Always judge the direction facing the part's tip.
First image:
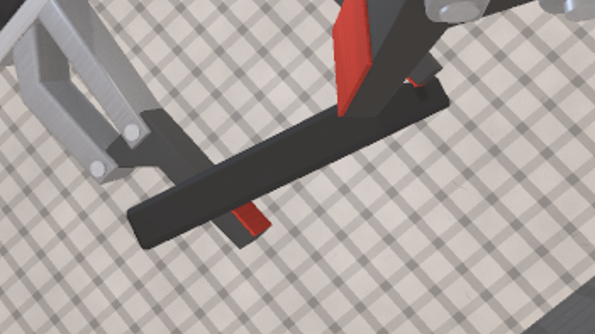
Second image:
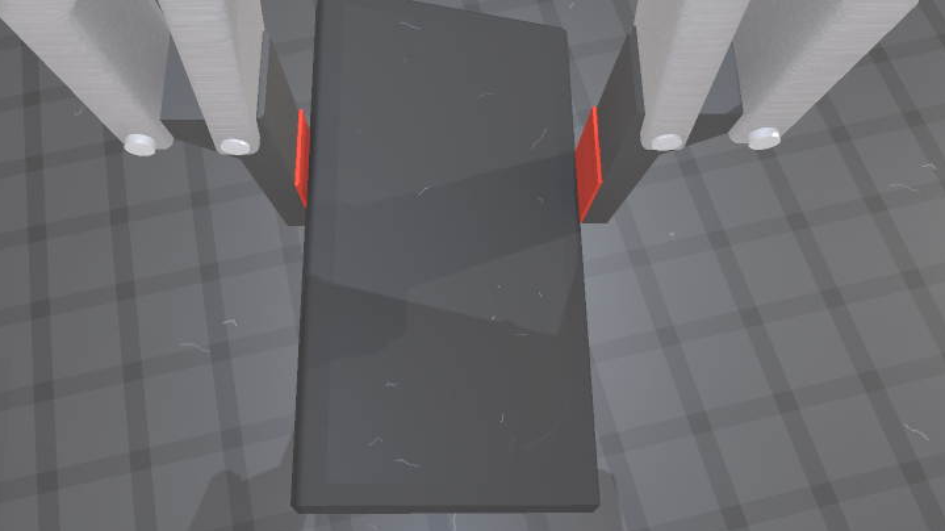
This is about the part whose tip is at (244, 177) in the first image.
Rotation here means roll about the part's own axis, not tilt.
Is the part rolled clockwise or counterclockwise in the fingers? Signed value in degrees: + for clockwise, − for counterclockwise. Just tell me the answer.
17
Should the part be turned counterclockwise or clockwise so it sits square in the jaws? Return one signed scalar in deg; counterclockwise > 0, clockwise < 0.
17
